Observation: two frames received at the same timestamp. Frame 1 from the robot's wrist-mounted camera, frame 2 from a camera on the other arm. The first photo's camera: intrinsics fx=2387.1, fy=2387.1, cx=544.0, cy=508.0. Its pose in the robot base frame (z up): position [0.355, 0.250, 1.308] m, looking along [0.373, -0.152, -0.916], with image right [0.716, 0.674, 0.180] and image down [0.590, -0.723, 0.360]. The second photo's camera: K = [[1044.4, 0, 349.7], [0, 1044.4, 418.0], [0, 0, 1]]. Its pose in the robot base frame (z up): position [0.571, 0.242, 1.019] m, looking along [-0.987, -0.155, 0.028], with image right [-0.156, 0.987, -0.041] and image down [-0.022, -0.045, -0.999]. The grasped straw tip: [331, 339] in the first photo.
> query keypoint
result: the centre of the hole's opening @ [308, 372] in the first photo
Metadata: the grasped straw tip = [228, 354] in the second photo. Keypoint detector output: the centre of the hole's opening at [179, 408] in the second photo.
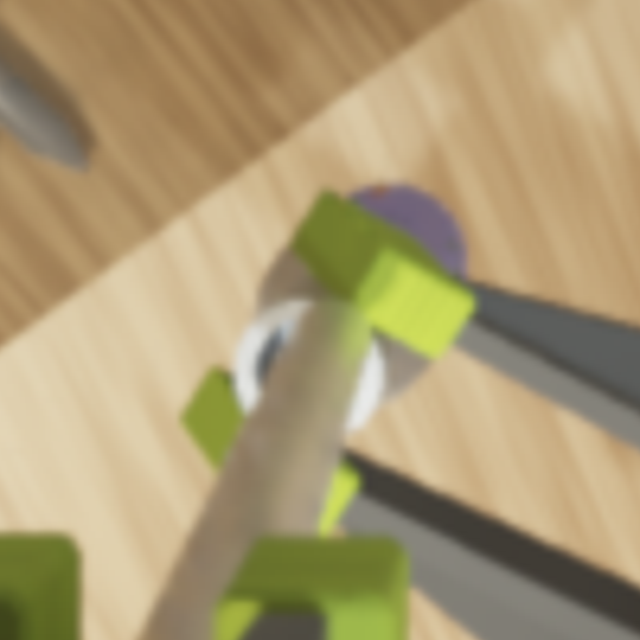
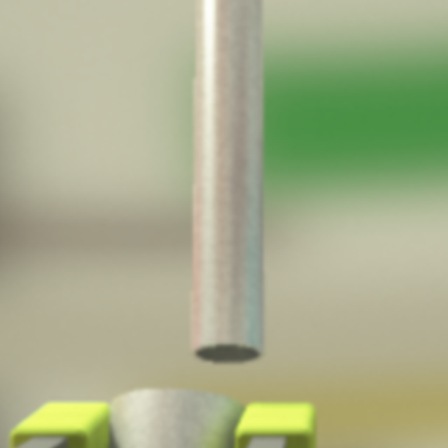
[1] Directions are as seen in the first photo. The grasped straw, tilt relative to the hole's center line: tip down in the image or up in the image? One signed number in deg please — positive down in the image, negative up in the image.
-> -3

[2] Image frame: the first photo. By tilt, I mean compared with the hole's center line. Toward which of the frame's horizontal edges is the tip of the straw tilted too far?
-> Toward the top edge

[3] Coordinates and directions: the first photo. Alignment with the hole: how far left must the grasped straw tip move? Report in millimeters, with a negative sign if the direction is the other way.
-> 3.8

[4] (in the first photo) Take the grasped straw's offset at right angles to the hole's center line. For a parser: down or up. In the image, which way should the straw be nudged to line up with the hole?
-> down

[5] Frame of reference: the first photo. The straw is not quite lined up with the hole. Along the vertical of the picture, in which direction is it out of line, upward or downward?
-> Upward

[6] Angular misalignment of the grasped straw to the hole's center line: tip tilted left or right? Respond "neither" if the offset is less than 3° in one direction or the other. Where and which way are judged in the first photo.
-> neither
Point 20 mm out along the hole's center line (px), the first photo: [290, 397]
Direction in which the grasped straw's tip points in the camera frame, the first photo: [-0.02, -0.24, 0.97]
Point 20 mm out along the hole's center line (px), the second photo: [185, 273]
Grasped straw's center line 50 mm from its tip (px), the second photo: [229, 32]
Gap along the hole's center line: 7.8 mm
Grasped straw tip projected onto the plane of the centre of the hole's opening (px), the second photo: [226, 408]
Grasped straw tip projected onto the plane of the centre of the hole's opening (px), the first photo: [337, 331]

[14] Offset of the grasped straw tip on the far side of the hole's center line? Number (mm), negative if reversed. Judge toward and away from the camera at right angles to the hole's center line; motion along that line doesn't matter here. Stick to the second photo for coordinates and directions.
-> -1.2

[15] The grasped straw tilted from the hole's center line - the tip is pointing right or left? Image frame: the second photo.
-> Right

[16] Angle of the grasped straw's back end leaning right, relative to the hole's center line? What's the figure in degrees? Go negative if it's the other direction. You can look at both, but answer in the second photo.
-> -2

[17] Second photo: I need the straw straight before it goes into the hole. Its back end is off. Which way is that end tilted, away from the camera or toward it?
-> Toward the camera.

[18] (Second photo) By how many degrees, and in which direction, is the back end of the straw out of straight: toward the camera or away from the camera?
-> 2°, toward the camera
